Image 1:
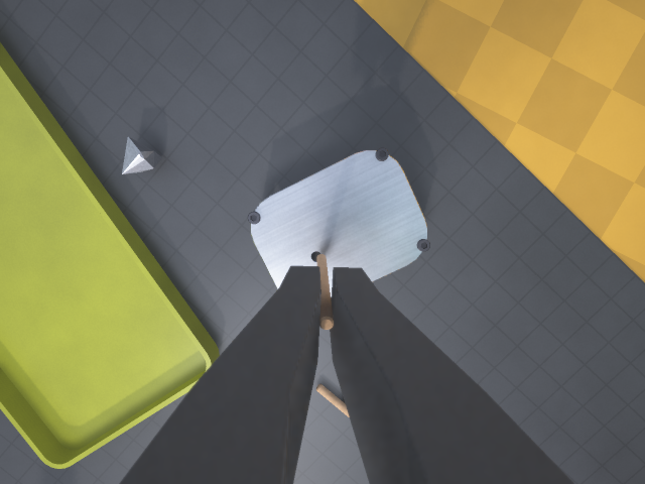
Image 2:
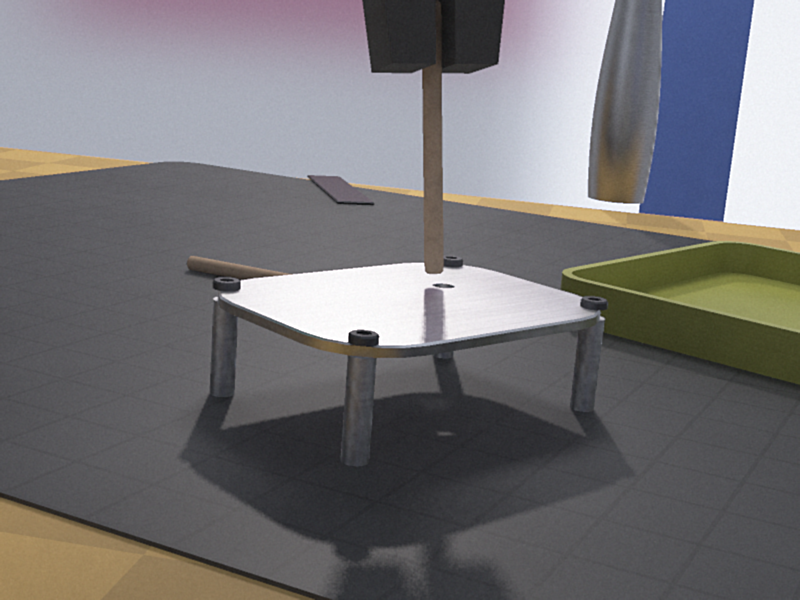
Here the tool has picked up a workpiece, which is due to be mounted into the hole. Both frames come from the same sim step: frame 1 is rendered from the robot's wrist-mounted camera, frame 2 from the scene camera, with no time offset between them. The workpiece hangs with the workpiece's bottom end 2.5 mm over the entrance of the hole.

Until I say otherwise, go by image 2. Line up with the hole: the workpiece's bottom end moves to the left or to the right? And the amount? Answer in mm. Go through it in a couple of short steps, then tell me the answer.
Tip at (434, 273), hole at (443, 285)
Gap along the axis ≈ 2.5 mm
Pushed straight in, it lands at (433, 285)
Its miss has a component of 10.5 px to the left
Scale that way ≈ 4.75 px/mm
Offset = 10.5 / 4.75 = 2.2 mm
So: Right, 2.2 mm
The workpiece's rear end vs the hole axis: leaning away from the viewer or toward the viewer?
Away
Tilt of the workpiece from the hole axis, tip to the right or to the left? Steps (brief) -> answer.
Tip at (434, 273)
30 mm back along its center line: (432, 129)
If it were straight, that would be at (446, 130)
The difference has a component of 13.9 px to the left
At about 4.86 px/mm, that's 13.9 / 4.86 = 2.9 mm
Its rear end leans asin(2.9 / 30) = 6° that way, so its tip points to the right
So: Right
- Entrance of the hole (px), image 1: (316, 256)
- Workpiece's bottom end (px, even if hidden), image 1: (321, 258)
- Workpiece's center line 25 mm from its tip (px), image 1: (323, 280)
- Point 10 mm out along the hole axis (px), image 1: (315, 260)
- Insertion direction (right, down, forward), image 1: [0.02, -0.12, 0.99]
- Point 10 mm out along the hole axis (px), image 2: (447, 239)
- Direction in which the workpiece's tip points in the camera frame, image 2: [0.01, 1.00, 0.10]
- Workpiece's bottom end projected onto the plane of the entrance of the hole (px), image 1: (321, 257)
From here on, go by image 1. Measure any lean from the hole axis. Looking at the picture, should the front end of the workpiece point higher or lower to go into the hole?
lower
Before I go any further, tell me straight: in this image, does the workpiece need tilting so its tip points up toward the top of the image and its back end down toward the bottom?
No
